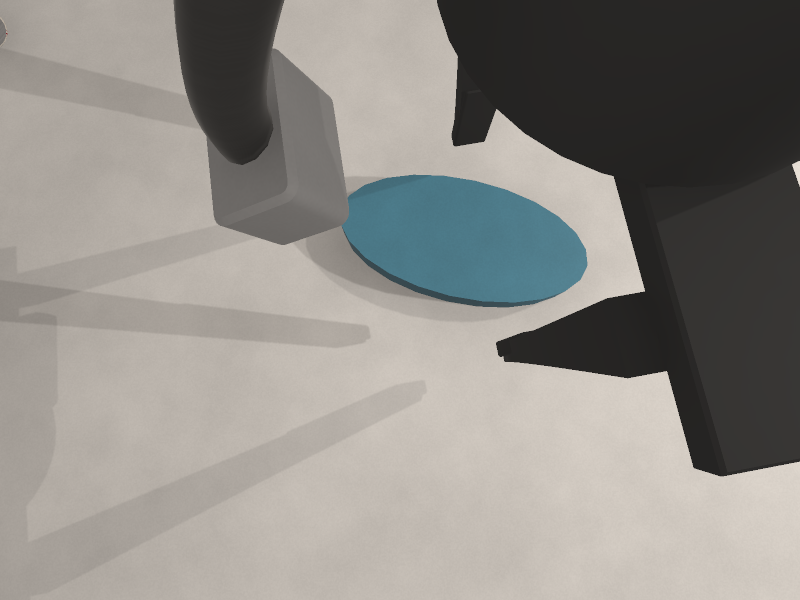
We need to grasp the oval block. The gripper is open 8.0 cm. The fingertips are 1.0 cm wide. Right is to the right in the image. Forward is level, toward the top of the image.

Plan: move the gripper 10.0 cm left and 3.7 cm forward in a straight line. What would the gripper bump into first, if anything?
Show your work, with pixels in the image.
Path of the gripper's tip: [490, 238] to [239, 151]
Height above the table: 3.2 cm to 3.2 cm
Nothing is in the way.
Answer: Nothing
